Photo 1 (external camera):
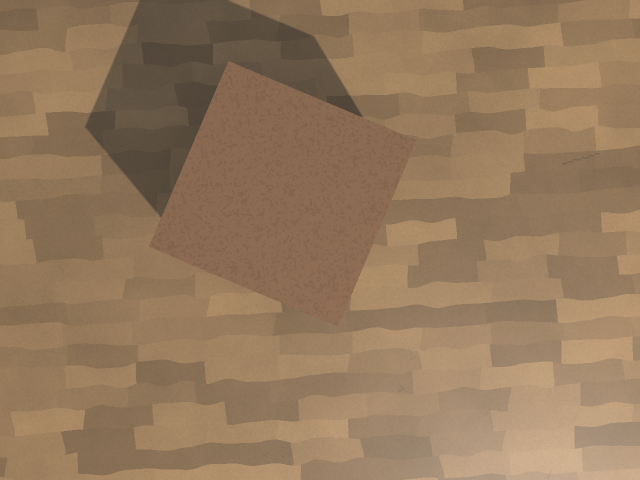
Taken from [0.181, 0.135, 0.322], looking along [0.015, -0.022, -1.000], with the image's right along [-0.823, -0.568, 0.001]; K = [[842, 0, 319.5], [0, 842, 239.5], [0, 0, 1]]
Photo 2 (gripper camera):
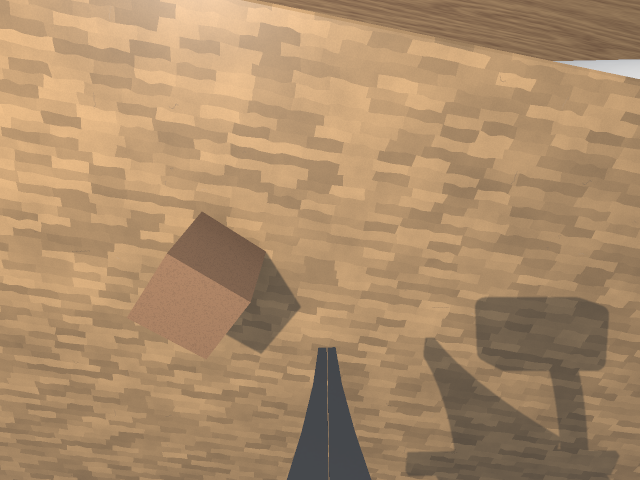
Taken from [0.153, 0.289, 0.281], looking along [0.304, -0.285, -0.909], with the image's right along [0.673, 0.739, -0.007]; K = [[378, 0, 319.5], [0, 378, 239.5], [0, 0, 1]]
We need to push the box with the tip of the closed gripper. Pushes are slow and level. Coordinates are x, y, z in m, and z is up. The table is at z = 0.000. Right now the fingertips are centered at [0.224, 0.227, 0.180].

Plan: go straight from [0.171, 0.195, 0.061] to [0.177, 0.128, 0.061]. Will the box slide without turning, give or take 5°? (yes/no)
no
